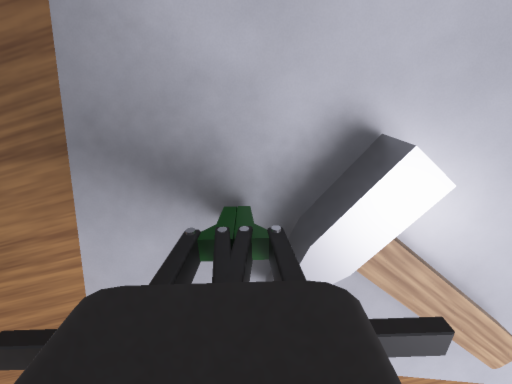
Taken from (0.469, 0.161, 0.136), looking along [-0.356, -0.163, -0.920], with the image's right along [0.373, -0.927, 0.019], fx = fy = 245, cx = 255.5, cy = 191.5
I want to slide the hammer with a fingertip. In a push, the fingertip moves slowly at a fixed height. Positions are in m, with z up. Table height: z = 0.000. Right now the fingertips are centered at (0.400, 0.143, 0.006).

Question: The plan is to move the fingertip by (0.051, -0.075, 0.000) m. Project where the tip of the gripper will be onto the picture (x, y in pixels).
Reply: (390, 185)

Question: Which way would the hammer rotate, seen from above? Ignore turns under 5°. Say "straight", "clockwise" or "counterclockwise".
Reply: clockwise

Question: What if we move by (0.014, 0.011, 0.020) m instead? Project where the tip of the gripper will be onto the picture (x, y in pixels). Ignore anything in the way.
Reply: (225, 205)
